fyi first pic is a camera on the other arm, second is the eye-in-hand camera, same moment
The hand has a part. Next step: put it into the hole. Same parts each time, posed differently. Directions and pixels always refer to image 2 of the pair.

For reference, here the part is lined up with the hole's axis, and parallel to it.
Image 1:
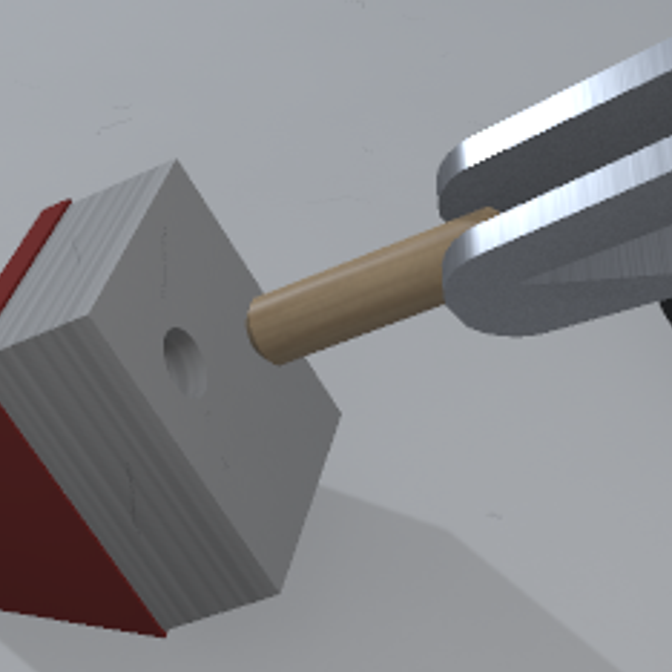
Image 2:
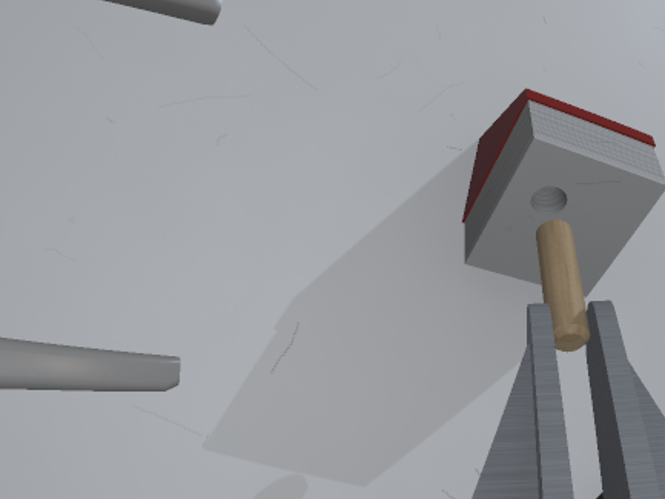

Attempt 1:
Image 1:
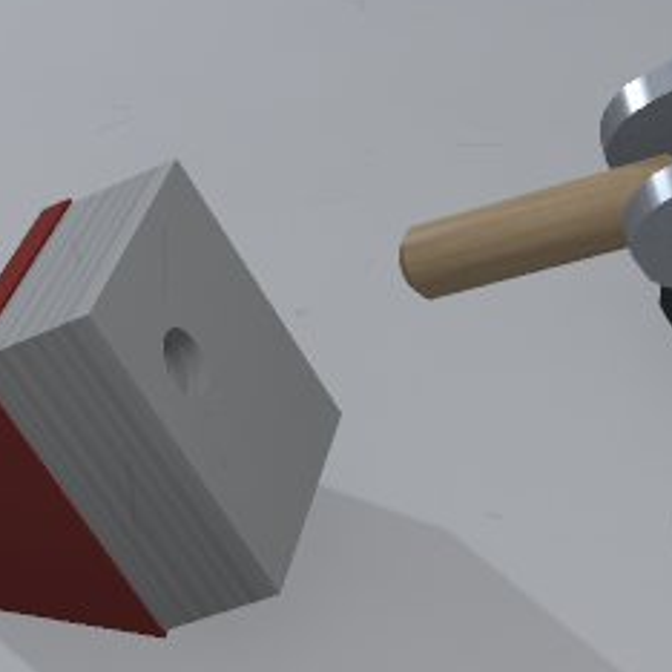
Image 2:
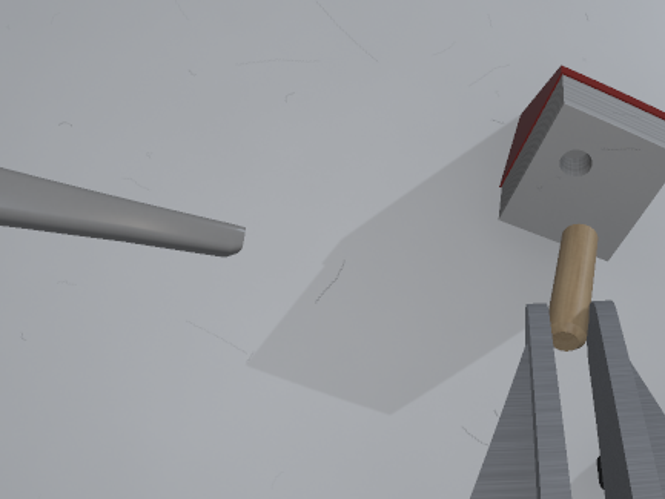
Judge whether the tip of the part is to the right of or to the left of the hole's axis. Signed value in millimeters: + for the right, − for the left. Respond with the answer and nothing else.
0
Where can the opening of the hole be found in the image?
(575, 163)
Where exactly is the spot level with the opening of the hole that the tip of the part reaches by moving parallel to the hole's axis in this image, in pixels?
(576, 157)
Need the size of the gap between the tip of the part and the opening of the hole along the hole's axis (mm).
29

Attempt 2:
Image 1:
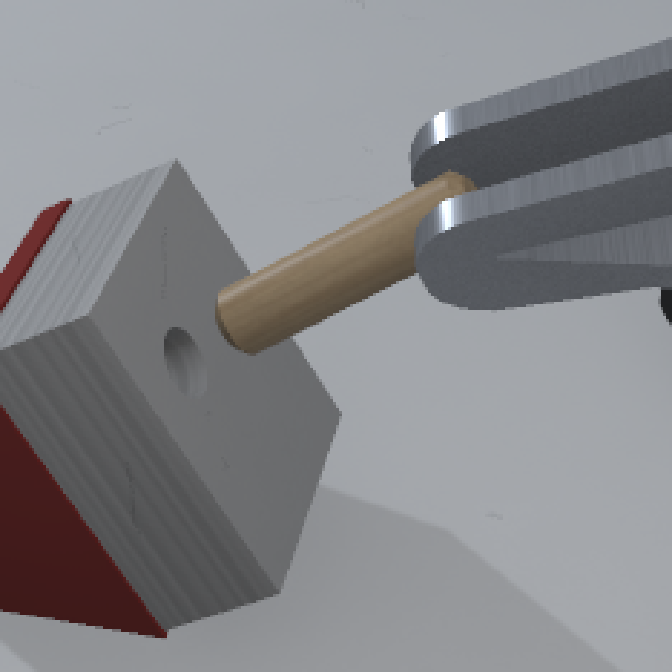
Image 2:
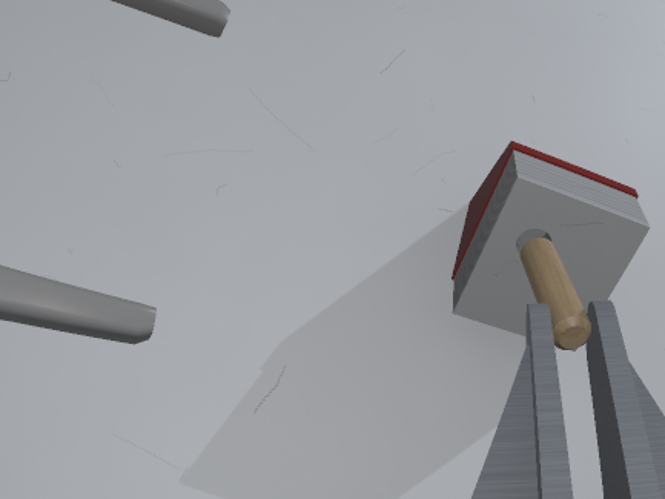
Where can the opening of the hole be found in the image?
(534, 244)
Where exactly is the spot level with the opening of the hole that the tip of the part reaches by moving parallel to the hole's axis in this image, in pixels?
(533, 232)
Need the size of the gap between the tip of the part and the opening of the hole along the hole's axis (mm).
8

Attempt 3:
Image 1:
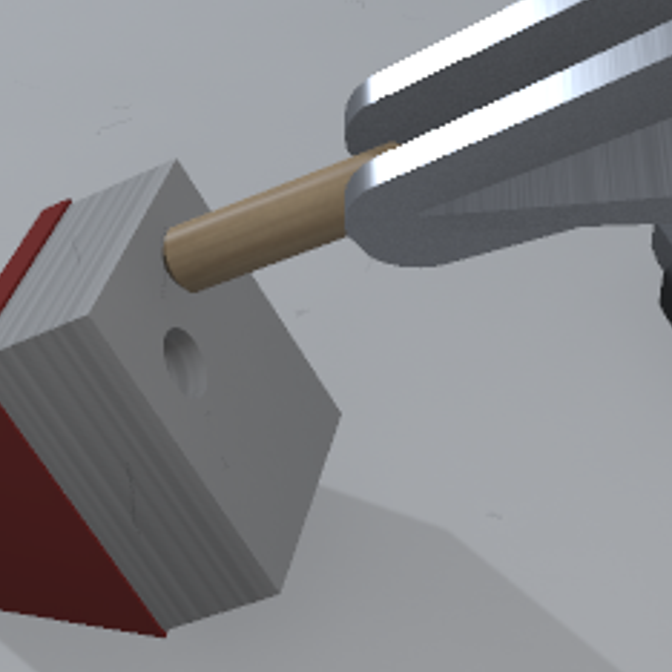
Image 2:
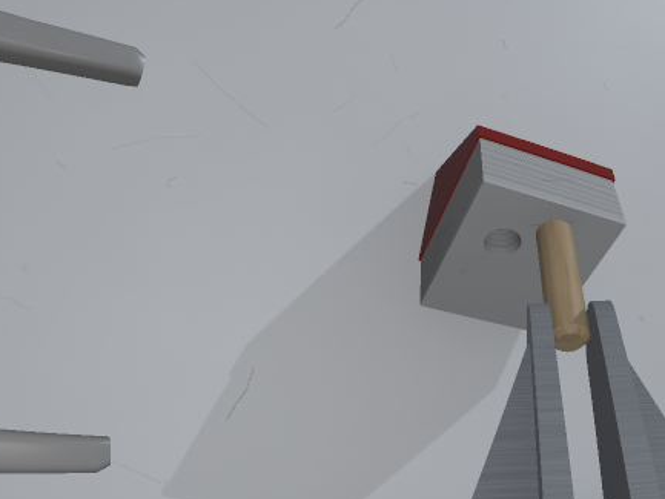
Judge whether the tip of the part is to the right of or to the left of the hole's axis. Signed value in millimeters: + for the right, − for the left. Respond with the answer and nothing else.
+11
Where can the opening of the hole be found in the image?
(502, 242)
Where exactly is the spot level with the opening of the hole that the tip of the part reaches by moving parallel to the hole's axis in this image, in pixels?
(552, 226)
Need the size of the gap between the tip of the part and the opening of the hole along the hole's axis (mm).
1

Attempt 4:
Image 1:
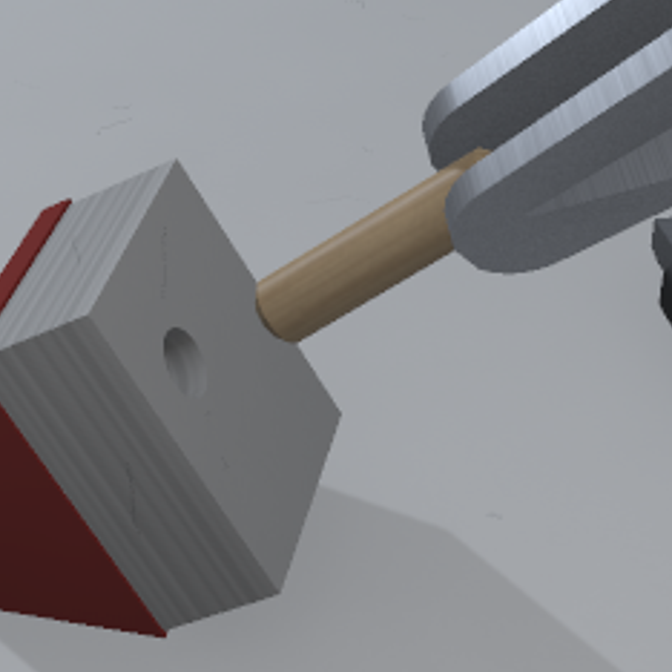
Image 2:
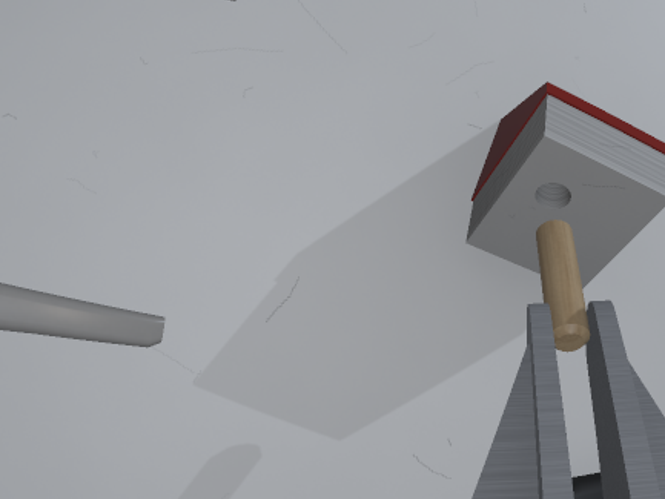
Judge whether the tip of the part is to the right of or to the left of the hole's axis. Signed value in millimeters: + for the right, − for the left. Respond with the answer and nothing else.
+1
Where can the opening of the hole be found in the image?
(553, 196)
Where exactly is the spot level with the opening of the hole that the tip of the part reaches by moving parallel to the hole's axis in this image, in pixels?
(555, 191)
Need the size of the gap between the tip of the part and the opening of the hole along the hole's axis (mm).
12

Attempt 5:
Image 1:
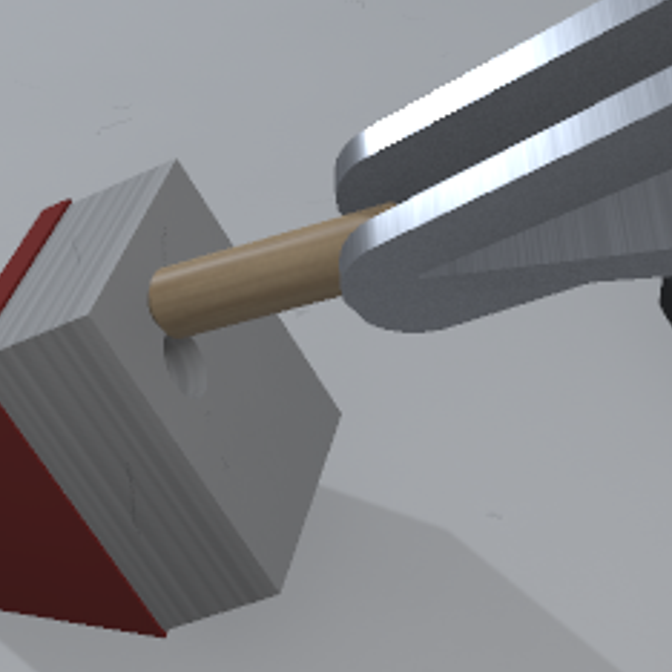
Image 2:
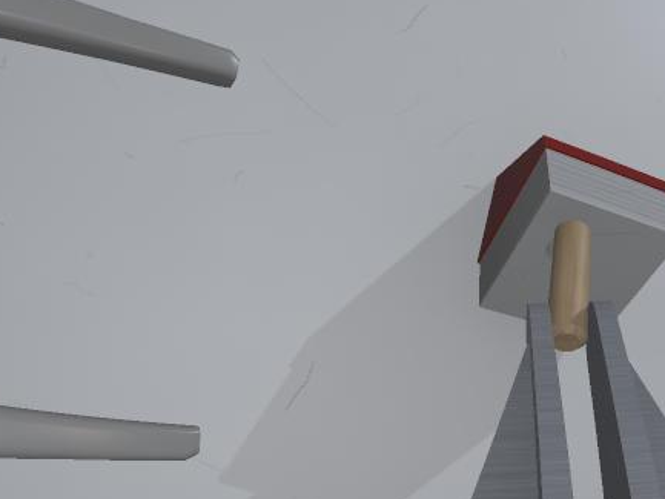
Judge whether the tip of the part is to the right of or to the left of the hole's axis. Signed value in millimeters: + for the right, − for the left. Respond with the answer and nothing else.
+2
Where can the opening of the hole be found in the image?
(563, 249)
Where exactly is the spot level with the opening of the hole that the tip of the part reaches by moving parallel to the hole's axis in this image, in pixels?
(571, 220)
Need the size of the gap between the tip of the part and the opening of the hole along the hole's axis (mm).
3
